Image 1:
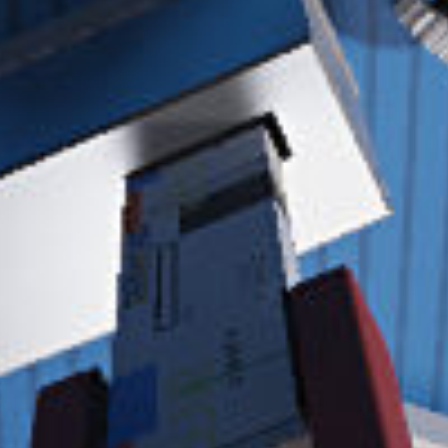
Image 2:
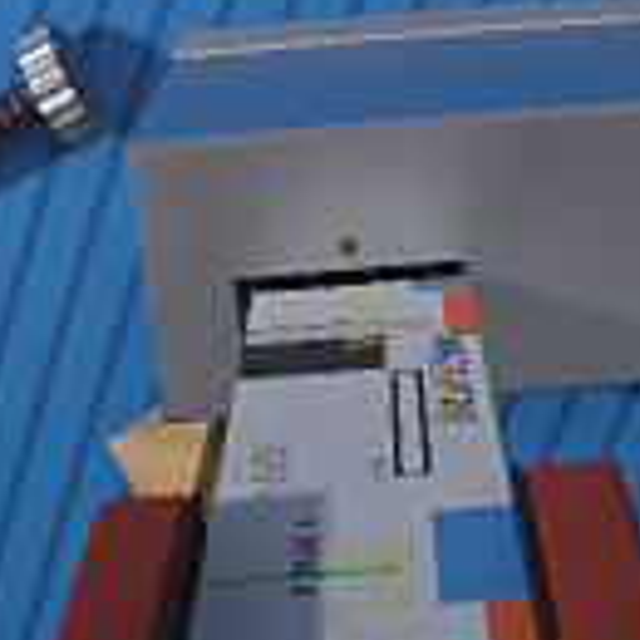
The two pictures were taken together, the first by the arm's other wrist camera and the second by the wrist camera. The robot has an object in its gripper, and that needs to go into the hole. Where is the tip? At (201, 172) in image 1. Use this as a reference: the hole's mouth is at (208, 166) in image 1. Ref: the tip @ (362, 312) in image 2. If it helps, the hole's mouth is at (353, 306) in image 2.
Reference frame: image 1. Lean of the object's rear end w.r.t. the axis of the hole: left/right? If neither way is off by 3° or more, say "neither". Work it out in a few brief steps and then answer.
Tip at (201, 172)
50 mm back along its center line: (209, 324)
If it were straight, that would be at (209, 324)
The difference has a component of 0.1 px right
At about 7.59 px/mm, that's 0.1 / 7.59 = 0.0 mm
Its rear end leans asin(0.0 / 50) = 0° that way
=> neither
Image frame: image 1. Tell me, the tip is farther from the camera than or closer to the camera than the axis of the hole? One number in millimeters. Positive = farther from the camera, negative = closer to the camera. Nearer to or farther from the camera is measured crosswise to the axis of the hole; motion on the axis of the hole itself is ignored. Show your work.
Image 1: tip at (201, 172), hole at (208, 166)
Image 2: tip at (362, 312), hole at (353, 306)
Let g be the gap along the axis, d the offset away from image 1's camera, and s the offset to the right in image 1
s ≈ -1.1 mm
In image 1 it looks 1.0 mm out along the axis: 0.4 g + 0.92 d = 1.0
In image 2 it looks 0.6 mm out along the axis: 0.33 g - 0.91 d - 0.26 s = 0.6
Solving: g = 1.8 mm, d = 0.3 mm
=> 0.3
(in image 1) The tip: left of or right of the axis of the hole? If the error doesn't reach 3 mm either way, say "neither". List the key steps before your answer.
Tip at (201, 172), hole at (208, 166)
Gap along the axis ≈ 1.9 mm
Pushed straight in, it lands at (201, 168)
Its miss has a component of 6.6 px left
Scale that way ≈ 6.14 px/mm
Offset = 6.6 / 6.14 = 1.1 mm
=> neither
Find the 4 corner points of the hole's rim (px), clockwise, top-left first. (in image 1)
(120, 175), (273, 109), (295, 156), (145, 221)
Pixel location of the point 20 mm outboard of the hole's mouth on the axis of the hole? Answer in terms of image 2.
(352, 368)
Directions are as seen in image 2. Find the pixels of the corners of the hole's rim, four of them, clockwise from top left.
(233, 279), (466, 259), (471, 334), (242, 353)
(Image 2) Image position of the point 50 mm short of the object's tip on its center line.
(363, 498)
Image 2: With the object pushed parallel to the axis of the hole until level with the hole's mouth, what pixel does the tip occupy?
(362, 307)
